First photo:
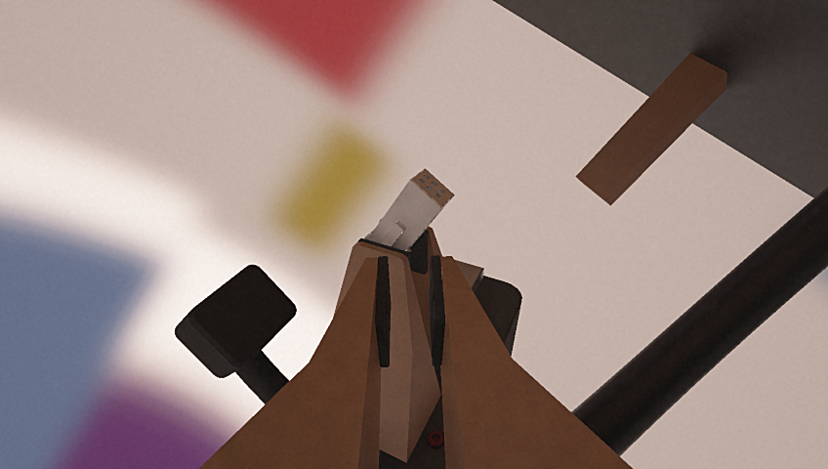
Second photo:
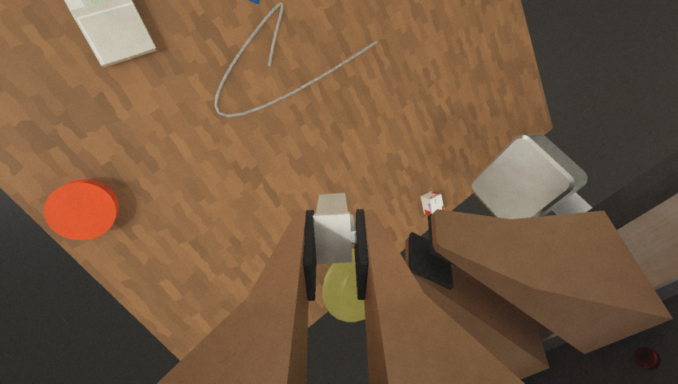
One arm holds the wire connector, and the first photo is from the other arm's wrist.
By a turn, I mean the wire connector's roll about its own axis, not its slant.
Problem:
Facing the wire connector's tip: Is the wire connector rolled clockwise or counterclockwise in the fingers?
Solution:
Clockwise
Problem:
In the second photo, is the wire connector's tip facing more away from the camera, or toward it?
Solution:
Away
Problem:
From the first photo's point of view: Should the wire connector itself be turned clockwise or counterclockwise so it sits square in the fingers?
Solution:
Counterclockwise
